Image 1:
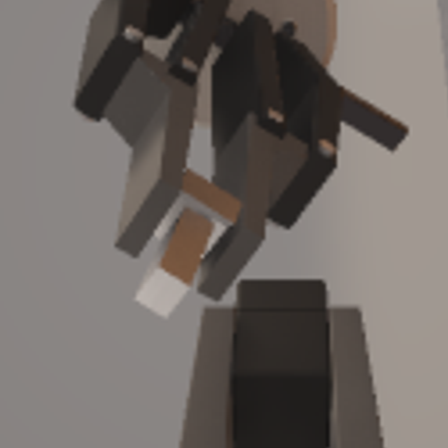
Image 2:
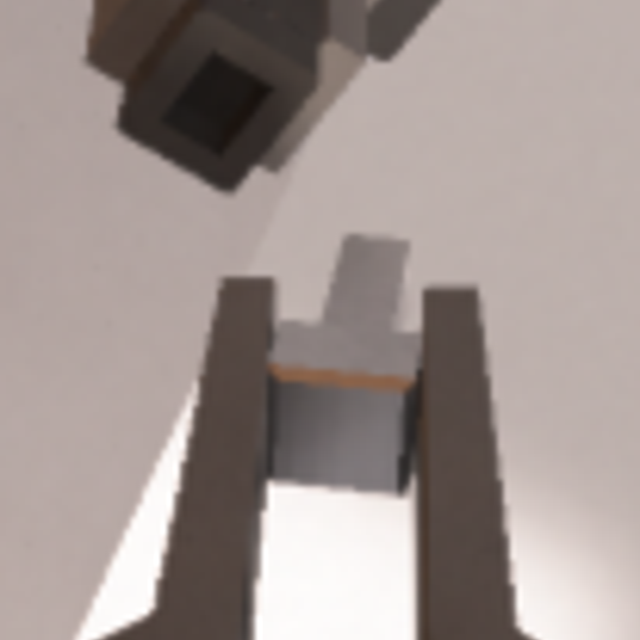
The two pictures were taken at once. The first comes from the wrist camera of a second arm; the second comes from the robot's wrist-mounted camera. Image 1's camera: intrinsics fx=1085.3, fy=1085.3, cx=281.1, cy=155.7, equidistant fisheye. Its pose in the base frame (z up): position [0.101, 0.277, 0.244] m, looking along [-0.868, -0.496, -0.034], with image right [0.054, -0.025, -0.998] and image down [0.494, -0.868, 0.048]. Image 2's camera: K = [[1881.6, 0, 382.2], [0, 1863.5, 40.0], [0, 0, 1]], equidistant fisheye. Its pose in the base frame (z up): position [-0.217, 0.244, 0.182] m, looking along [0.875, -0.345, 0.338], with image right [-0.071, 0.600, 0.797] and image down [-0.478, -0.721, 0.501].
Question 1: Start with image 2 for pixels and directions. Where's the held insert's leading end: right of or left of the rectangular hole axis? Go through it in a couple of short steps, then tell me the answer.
Tip at [375, 276], rectangular hole at [216, 104]
Gap along the axis ≈ 11.2 mm
Pushed straight in, it lands at [373, 219]
Its miss has a component of 159.3 px right
Scale that way ≈ 9.33 px/mm
Offset = 159.3 / 9.33 = 17.1 mm
So: right
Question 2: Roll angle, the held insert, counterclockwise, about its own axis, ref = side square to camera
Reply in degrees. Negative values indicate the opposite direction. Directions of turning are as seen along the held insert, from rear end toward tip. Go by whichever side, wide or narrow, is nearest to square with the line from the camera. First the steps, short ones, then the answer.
Across its tip, its midline runs from [342, 273] to [408, 279]
Square to the camera, that would run from [343, 269] to [408, 284]
So it's rolled about 9° counterclockwise
So: 9
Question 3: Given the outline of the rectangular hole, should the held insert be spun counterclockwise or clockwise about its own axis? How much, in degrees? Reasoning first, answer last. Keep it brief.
Across its tip, its midline runs from [342, 273] to [408, 279]
Matched to the rectangular hole, that would run from [348, 258] to [402, 294]
So it's rolled about 33° counterclockwise
So: clockwise, 33°
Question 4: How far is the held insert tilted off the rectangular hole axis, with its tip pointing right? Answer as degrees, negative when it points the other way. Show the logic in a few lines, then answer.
Tip at [375, 276]
30 mm back along its center line: [338, 432]
If it were straight, that would be at [384, 458]
The difference has a component of 46.2 px left
At about 11.05 px/mm, that's 46.2 / 11.05 = 4.2 mm
Its rear end leans asin(4.2 / 30) = 8° that way, so its tip points right
So: 8
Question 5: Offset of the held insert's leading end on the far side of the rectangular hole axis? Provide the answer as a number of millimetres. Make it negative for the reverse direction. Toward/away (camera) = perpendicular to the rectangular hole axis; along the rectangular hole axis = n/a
14.0
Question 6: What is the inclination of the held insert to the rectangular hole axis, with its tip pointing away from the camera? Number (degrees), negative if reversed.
5
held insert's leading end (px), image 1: [161, 293]
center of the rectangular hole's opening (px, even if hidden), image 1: [281, 321]
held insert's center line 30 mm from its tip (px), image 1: [199, 207]
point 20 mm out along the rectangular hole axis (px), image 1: [281, 255]
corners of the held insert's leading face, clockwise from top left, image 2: [344, 233], [411, 239], [406, 318], [341, 312]
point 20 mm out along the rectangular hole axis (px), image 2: [206, 203]
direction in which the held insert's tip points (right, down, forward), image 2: [0.11, -0.36, 0.93]
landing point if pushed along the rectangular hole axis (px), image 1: [156, 331]
